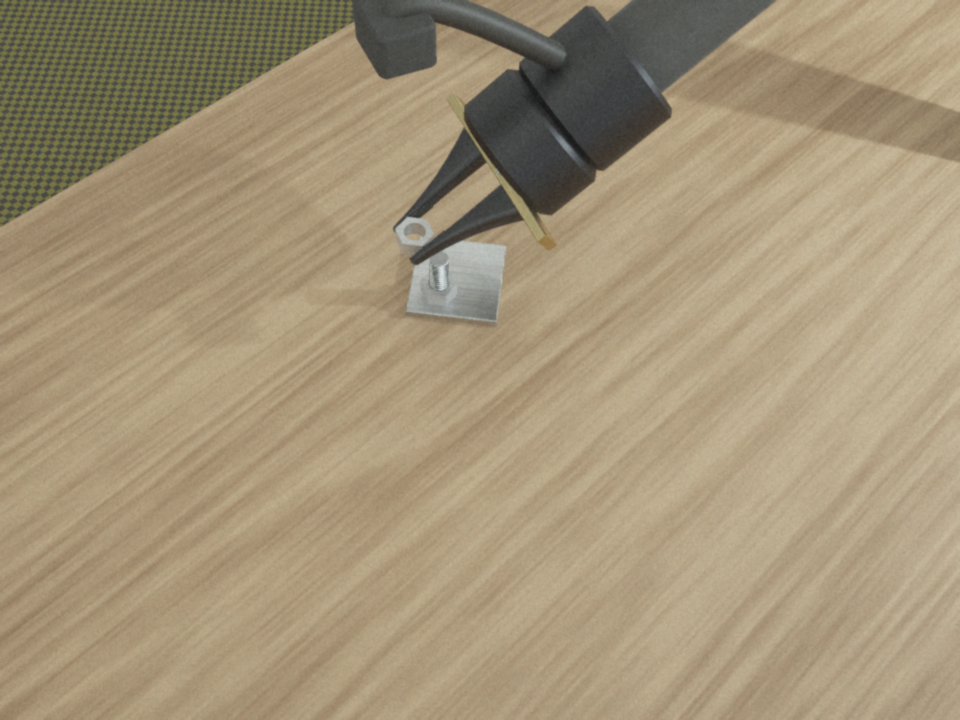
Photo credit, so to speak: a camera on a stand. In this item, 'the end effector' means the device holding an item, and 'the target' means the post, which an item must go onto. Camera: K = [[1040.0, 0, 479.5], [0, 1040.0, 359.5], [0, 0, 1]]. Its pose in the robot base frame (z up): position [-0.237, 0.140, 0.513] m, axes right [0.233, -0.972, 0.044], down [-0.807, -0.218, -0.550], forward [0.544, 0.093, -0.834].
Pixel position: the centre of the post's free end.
(439, 258)

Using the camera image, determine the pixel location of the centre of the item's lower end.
(414, 242)

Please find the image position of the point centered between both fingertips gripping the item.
(403, 247)

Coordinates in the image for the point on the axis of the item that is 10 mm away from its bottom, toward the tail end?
(414, 231)

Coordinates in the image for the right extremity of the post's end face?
(449, 258)

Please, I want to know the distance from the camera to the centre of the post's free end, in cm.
60.8 cm

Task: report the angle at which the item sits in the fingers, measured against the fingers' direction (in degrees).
55 degrees

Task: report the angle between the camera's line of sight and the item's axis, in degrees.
37 degrees

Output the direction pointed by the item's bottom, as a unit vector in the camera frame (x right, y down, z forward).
[-0.07, 0.52, 0.85]

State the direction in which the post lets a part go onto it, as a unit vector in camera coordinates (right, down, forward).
[-0.04, 0.55, 0.83]

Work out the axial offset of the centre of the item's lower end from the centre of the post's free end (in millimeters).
10 mm

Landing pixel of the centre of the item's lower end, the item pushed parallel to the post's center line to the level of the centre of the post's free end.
(414, 253)

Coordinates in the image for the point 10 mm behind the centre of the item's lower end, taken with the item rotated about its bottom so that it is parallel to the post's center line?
(414, 231)

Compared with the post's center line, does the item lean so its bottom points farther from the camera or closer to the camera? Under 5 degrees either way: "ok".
ok

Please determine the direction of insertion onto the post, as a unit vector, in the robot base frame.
[0.00, 0.00, -1.00]

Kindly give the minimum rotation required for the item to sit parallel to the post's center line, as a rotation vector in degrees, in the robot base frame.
[-2, 2, 0]

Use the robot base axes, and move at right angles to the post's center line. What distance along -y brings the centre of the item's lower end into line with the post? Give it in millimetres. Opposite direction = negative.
15

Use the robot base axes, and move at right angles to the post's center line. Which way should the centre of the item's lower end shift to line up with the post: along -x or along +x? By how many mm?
0 mm

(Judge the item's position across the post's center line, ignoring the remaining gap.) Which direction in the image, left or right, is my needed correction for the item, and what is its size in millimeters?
Right, 14 mm

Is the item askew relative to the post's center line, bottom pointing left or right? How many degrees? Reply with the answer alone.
Left, 1 degree

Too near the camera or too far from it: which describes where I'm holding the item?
Too far from it.

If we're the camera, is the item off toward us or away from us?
away from us
